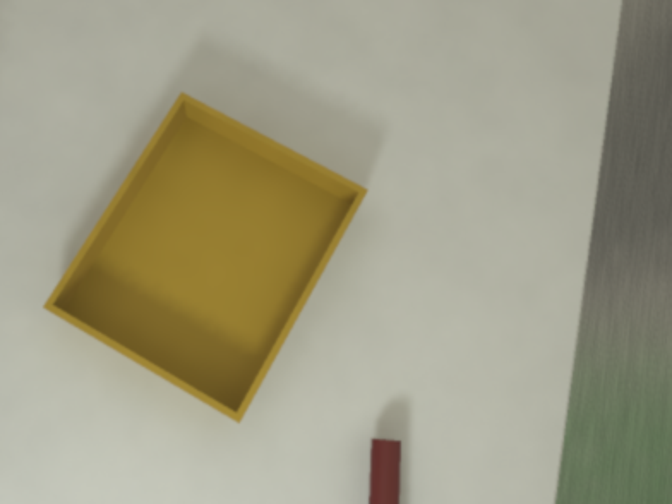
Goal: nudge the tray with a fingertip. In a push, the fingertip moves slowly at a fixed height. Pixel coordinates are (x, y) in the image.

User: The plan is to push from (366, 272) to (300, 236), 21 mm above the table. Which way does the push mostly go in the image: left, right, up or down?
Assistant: left

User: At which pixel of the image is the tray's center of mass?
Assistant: (210, 255)

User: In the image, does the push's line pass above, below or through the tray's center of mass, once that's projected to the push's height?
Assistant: Above it

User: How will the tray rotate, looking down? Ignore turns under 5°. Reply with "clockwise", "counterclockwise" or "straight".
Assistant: counterclockwise
